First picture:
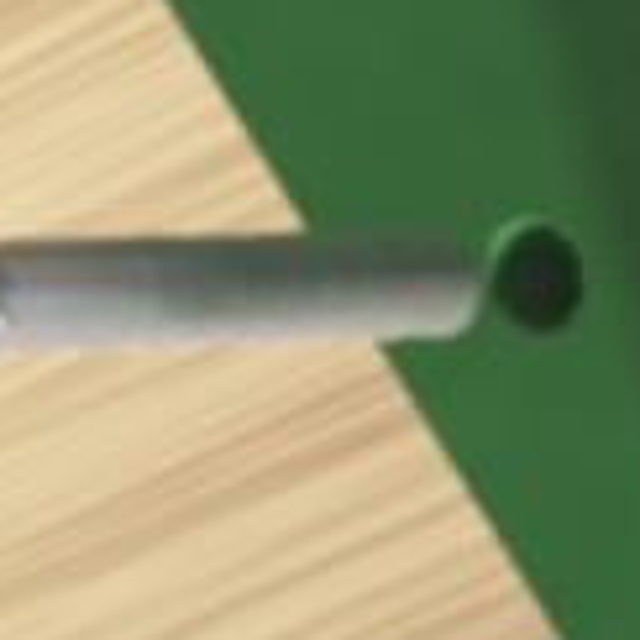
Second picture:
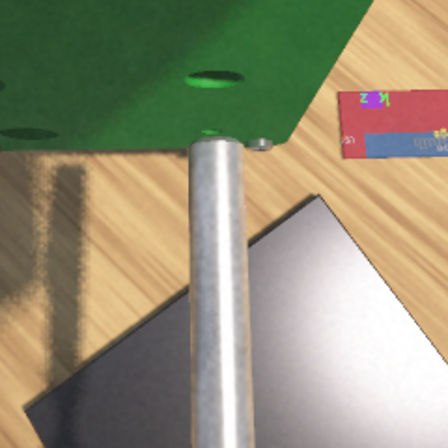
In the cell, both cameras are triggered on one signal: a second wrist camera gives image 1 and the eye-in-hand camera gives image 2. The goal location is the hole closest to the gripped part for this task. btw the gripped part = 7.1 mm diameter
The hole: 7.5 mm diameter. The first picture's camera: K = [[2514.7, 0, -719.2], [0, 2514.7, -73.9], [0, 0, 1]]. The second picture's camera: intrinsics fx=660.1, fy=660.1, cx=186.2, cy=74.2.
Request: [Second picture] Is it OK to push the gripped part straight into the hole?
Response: Yes. It's lined up and straight, so push it straight in.
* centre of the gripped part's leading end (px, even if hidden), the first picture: x=444, y=281
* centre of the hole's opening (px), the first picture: x=534, y=276
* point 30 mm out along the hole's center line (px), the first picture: x=185, y=287
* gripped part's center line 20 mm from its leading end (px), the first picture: x=207, y=288
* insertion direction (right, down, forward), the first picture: [0.93, 0.03, 0.37]
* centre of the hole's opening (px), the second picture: x=214, y=79
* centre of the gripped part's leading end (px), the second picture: x=215, y=141
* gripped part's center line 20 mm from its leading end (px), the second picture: x=219, y=306
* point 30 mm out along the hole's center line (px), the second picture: x=219, y=322
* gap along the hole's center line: 8.2 mm
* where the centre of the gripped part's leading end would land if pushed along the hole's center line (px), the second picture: x=214, y=79
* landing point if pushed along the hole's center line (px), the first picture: x=535, y=278
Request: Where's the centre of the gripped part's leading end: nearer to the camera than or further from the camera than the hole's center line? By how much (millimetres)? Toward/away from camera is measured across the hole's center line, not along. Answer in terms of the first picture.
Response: 0.1 mm nearer
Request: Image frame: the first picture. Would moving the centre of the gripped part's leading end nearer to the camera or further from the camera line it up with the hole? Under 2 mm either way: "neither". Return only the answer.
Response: neither
